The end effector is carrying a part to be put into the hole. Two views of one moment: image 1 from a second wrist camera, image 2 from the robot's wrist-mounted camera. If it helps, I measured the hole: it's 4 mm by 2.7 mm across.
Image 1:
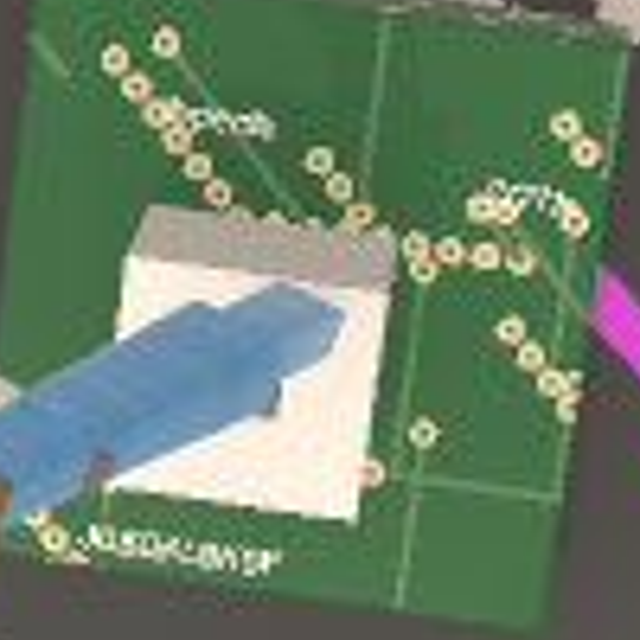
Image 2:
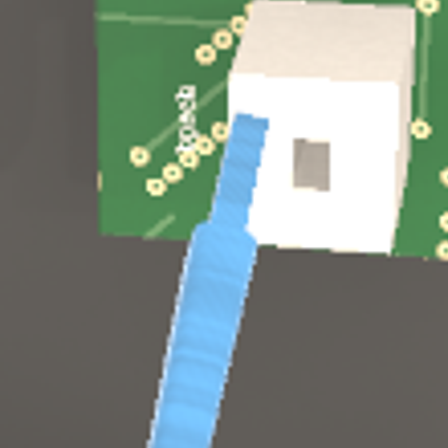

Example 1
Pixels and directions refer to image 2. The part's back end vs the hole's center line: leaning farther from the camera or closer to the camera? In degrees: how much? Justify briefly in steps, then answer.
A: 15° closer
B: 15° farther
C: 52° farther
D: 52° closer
Tip at [247, 133]
20 mm back along its center line: [204, 330]
If it were straight, that would be at [206, 264]
The difference has a component of 69.7 px farther from the camera
At about 13.09 px/mm, that's 69.7 / 13.09 = 5.3 mm
Its back end leans asin(5.3 / 20) = 15° that way, so its tip points closer to the camera
Final answer: B

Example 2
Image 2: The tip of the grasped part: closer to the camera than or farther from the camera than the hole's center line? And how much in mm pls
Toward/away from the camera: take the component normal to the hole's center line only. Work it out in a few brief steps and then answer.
Image 2: tip at [247, 133], hole at [311, 165]
Image 1: tip at [306, 317], hole at [241, 389]
Let g be the gap along the axis, d the offset away from image 2's camera, and s the offset to the right in image 2
s ≈ -5.0 mm
In image 2 it looks -1.0 mm out along the axis: 0.45 g + 0.89 d + 0.02 s = -1.0
In image 1 it looks 2.1 mm across the axis (right is positive): -1.0 d - 0.07 s = 2.1
Solving: g = 1.5 mm, d = -1.8 mm
Final answer: Closer, 1.8 mm

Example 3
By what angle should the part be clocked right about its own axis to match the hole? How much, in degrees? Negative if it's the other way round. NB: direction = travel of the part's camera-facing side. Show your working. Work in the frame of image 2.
Across its tip, its midline runs from [230, 129] to [264, 137]
Matched to the hole, that would run from [229, 132] to [264, 134]
So it's rolled about 13° right
Final answer: -13
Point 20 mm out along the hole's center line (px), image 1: [212, 487]
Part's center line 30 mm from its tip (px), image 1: [90, 424]
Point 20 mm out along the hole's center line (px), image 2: [276, 297]
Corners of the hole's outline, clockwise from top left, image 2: [293, 138], [330, 140], [328, 191], [291, 188]
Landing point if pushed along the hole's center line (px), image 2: [249, 125]
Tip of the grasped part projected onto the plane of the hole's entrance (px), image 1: [307, 312]

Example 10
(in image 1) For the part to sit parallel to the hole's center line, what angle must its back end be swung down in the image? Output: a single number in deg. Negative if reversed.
+3

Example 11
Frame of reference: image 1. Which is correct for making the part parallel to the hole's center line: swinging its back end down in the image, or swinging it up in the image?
Down

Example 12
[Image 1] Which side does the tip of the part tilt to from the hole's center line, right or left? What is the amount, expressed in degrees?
Right, 15°

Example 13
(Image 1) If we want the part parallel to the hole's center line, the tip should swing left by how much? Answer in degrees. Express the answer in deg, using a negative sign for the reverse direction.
+15
